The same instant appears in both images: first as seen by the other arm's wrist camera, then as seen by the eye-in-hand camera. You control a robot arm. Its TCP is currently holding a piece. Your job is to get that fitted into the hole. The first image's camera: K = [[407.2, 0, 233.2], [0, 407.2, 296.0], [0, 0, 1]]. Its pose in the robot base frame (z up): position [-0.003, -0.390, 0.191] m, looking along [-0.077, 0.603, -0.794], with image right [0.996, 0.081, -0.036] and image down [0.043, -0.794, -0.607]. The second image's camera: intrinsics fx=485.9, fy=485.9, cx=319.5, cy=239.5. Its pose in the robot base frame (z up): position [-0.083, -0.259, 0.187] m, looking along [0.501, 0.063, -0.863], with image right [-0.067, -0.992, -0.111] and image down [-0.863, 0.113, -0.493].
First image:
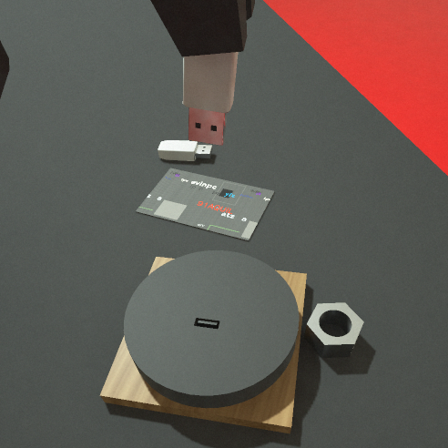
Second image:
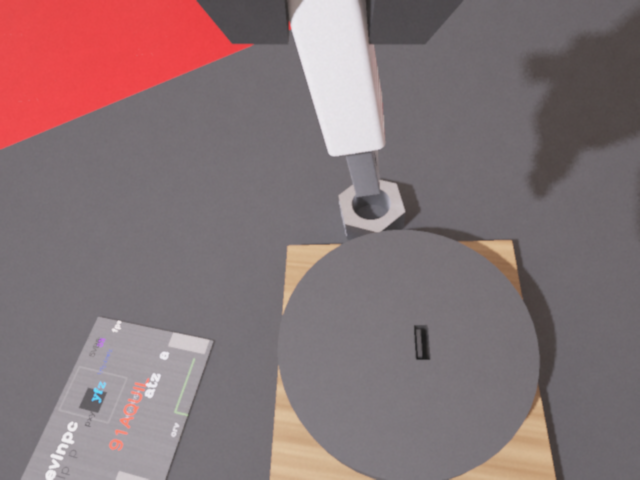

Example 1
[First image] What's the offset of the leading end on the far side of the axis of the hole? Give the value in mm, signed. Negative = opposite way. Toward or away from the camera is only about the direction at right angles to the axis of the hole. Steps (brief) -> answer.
The first image: leading end at [206, 140], hole at [206, 323]
The second image: leading end at [367, 172], hole at [422, 342]
Let g be the gap along the axis, d the offset away from the first image's camera, and s the offset to the right in the first image
s ≈ 9.1 mm
In the first image it looks 62.0 mm out along the axis: 0.56 g + 0.83 d - 0.03 s = 62.0
In the second image it looks 28.2 mm out along the axis: 0.32 g - 0.53 d + 0.79 s = 28.2
Solving: g = 89.7 mm, d = 14.5 mm
Answer: 14.5
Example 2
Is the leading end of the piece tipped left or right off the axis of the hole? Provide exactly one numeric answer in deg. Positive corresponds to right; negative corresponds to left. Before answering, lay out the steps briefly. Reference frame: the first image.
Leading end at [206, 140]
20 mm back along its center line: [209, 78]
If it were straight, that would be at [200, 80]
The difference has a component of 9.7 px right
At about 3.26 px/mm, that's 9.7 / 3.26 = 3.0 mm
Its tail end leans asin(3.0 / 20) = 9° that way, so its leading end points left
Answer: -9
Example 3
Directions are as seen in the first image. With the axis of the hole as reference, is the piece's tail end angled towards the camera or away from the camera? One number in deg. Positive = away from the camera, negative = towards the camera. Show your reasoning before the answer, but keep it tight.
If it were straight, the piece would be seen about 59° from end-on
It's seen about 64° from end-on
Its tail end leans 64 - 59 = 5° away from the camera, so its leading end points towards the camera
Answer: 5
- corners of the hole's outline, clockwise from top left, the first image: [195, 317], [220, 320], [218, 329], [193, 325]
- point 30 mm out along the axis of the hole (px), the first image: [200, 285]
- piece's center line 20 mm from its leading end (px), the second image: [347, 85]
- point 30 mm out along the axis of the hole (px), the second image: [429, 309]
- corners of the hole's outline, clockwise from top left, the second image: [413, 324], [427, 324], [430, 360], [415, 360]
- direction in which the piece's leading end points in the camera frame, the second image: [0.23, 0.58, 0.78]
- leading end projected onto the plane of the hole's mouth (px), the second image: [374, 330]
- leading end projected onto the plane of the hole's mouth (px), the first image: [221, 298]
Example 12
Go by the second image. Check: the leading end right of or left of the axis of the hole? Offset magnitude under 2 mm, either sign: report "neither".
left
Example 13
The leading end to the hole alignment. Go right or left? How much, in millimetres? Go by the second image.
right, 16.6 mm
